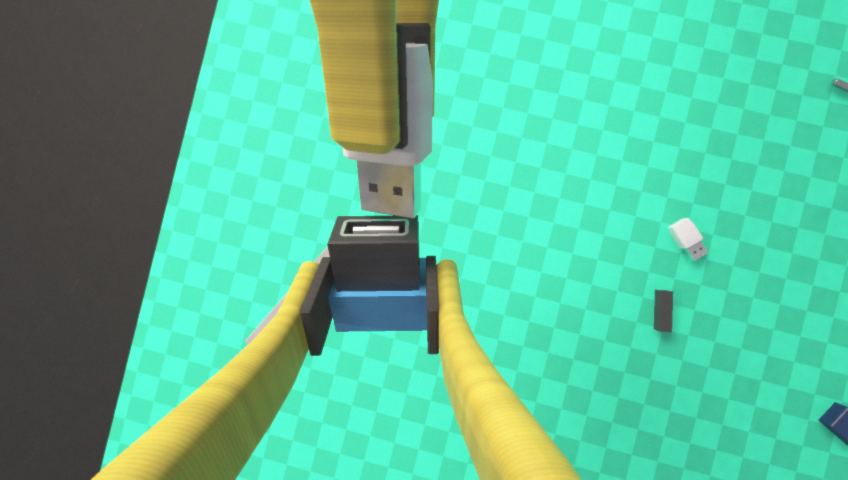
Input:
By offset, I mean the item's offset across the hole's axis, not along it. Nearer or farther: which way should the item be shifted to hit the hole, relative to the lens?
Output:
Nearer
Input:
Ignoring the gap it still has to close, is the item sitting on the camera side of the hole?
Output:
No
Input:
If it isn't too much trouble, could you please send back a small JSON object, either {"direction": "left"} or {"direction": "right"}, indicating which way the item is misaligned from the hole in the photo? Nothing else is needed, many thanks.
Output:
{"direction": "right"}
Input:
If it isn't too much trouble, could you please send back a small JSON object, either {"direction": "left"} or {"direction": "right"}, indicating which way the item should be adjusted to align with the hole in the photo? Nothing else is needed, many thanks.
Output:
{"direction": "left"}
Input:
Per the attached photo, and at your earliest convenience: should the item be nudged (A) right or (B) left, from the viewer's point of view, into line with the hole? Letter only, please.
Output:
B
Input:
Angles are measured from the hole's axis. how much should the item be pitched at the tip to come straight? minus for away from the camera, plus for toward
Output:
-3°
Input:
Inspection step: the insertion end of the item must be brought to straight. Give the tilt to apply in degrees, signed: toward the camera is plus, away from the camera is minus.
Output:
-3°
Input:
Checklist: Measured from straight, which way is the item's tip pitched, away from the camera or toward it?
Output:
The tip is pitched 3° toward the camera.
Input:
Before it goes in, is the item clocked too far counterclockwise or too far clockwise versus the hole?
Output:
clockwise
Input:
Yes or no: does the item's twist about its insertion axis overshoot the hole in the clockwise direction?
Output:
Yes
